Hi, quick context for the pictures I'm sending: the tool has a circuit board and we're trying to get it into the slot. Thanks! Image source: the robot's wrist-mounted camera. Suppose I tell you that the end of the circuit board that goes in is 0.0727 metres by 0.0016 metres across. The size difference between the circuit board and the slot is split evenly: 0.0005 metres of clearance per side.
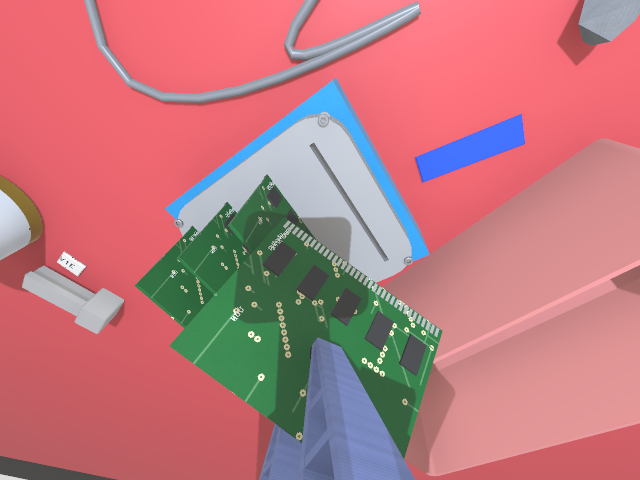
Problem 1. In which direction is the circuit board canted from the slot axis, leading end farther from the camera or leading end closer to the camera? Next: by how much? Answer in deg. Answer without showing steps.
Closer, 15°
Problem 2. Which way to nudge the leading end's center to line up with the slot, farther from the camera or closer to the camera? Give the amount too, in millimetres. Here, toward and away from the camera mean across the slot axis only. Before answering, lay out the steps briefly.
Leading end at [362, 274], slot at [352, 208]
Gap along the axis ≈ 46.3 mm
Pushed straight in, it lands at [359, 218]
Its miss has a component of 10.9 px farther from the camera
Scale that way ≈ 1.8 px/mm
Offset = 10.9 / 1.8 = 6.1 mm
Final answer: Closer, 6.1 mm
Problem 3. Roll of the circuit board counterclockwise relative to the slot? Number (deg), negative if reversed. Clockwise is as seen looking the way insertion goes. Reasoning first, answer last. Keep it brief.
Across its leading end, its midline runs from [287, 220] to [438, 328]
Matched to the slot, that would run from [309, 200] to [403, 331]
So it's rolled about 29° counterclockwise
Final answer: 29
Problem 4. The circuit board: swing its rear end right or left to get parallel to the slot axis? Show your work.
Leading end at [362, 274]
50 mm back along its center line: [291, 402]
If it were straight, that would be at [367, 404]
The difference has a component of 81.2 px left
At about 3.88 px/mm, that's 81.2 / 3.88 = 20.9 mm
Its rear end leans asin(20.9 / 50) = 25° that way, so its leading end points right
Final answer: Right
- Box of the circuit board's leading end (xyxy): [286, 218, 439, 329]
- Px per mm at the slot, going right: 2.0
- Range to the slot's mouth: 14.8 cm
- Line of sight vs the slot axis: 24°
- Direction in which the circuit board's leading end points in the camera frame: [0.49, -0.67, 0.55]
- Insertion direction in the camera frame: [0.12, -0.53, 0.84]
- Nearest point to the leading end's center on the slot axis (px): [352, 260]
